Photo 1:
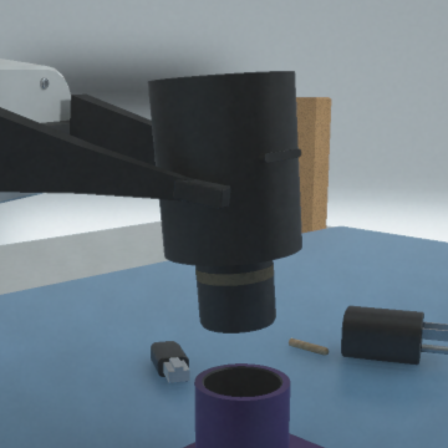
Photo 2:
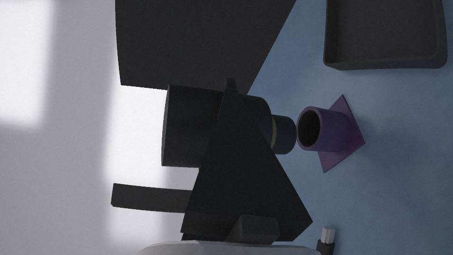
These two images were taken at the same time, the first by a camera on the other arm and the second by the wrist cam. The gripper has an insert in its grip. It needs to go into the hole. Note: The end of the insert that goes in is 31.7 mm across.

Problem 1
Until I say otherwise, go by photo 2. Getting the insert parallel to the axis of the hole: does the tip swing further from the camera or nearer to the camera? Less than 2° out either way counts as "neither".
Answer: nearer
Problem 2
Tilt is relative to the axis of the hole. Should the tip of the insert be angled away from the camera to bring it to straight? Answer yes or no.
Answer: no
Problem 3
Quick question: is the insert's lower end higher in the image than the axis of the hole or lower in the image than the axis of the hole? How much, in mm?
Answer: lower, 8.5 mm
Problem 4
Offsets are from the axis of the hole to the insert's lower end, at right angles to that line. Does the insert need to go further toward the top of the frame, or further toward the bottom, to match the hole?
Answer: Further toward the top
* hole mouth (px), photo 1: [242, 380]
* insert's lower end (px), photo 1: [238, 321]
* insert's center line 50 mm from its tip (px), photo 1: [229, 201]
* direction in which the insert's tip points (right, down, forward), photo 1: [0.07, 0.96, 0.27]
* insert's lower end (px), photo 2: [285, 135]
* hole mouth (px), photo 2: [308, 128]
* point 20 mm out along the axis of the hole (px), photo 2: [289, 125]
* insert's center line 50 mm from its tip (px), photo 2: [229, 130]
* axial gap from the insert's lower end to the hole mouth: 22.8 mm
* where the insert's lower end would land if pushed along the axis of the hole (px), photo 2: [307, 137]
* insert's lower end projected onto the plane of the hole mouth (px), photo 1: [238, 373]
